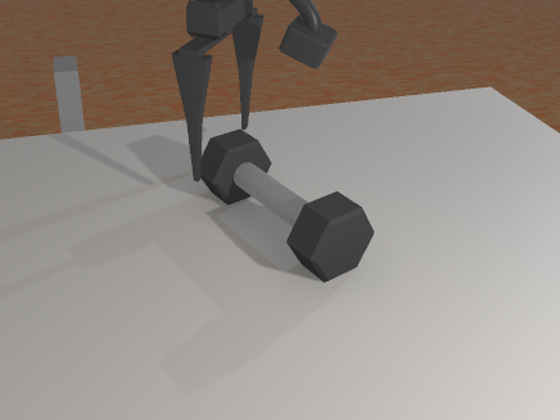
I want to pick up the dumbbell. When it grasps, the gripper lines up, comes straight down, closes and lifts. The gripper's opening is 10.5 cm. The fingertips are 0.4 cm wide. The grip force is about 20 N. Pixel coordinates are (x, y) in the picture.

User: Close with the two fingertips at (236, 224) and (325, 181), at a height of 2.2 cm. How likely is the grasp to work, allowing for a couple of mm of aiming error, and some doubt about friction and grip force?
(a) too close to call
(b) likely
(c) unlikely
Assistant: b
